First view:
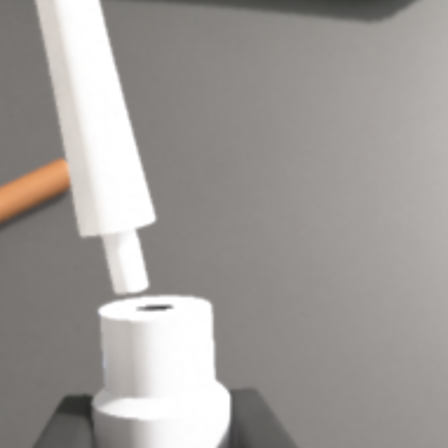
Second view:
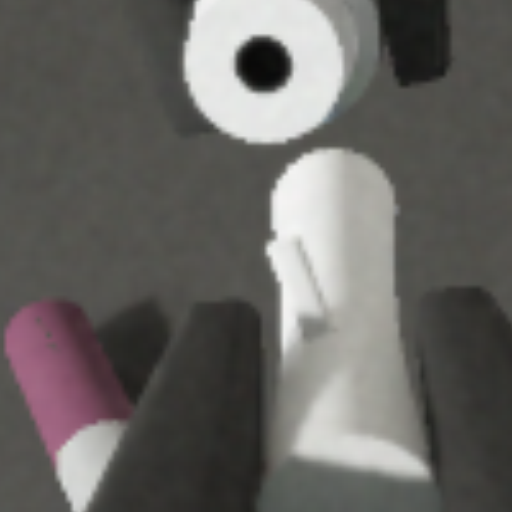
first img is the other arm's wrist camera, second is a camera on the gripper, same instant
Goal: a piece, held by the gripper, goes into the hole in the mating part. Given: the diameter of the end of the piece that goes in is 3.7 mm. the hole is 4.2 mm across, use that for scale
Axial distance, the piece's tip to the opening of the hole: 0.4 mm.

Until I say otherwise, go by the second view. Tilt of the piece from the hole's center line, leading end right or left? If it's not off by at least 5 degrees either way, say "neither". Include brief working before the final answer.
Leading end at (333, 185)
50 mm back along its center line: (344, 405)
If it were straight, that would be at (194, 440)
The difference has a component of 148.4 px right
At about 19.24 px/mm, that's 148.4 / 19.24 = 7.7 mm
Its tail end leans asin(7.7 / 50) = 9° that way, so its leading end points left
Answer: left
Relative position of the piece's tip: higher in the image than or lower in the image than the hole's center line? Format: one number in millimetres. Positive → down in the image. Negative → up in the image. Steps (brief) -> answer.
Leading end at (333, 185), hole at (263, 64)
Gap along the axis ≈ 0.4 mm
Pushed straight in, it lands at (333, 184)
Its miss has a component of 117.3 px down in the image
Scale that way ≈ 13.44 px/mm
Offset = 117.3 / 13.44 = 8.7 mm
Answer: 8.7
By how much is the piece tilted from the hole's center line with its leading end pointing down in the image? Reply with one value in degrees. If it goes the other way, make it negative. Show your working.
Leading end at (333, 185)
50 mm back along its center line: (344, 405)
If it were straight, that would be at (194, 440)
The difference has a component of 38.8 px up in the image
At about 18.11 px/mm, that's 38.8 / 18.11 = 2.1 mm
Its tail end leans asin(2.1 / 50) = 2° that way, so its leading end points down in the image
Answer: 2
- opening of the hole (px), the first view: (155, 307)
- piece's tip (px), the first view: (131, 289)
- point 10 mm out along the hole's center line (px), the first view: (149, 211)
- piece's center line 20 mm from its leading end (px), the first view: (92, 116)
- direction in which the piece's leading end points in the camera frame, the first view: [0.21, 0.96, 0.20]
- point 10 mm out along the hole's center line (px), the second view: (237, 96)
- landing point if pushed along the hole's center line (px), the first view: (131, 292)
